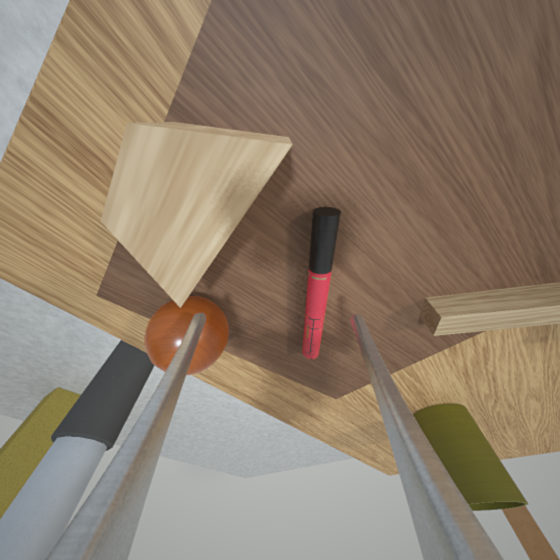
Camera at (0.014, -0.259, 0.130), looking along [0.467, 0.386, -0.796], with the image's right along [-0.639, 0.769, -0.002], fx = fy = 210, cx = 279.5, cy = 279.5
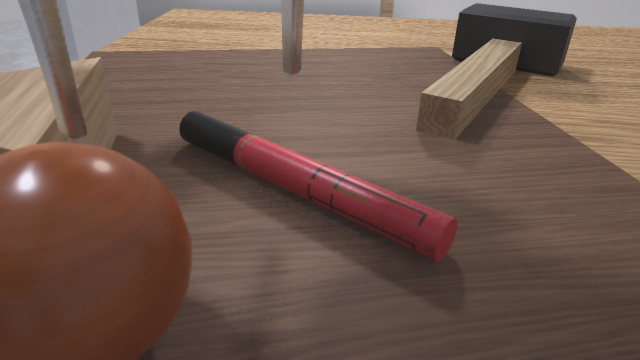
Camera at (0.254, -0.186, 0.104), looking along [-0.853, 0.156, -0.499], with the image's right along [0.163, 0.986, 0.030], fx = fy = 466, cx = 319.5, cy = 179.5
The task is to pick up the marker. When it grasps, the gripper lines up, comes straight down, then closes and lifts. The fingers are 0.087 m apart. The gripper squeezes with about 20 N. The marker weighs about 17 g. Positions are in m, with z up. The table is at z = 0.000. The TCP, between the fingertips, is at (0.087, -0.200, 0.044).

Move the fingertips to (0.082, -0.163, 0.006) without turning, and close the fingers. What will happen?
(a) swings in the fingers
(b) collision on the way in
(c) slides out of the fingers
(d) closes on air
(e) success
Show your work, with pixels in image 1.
Open fingertips: (263, 297) and (372, 298)
Their height above the table: 0.006 m
Way in: clear.
The fingers overlap it by 0.010 m from their tips.
Width at the pads: 0.015 m
Once gripped, the pads press on it head-on.
Weight: about 17 g
Center of mass: (316, 299), 0.001 m horizontally from the middle of where it's gripped
The pads can hold that.
Answer: e
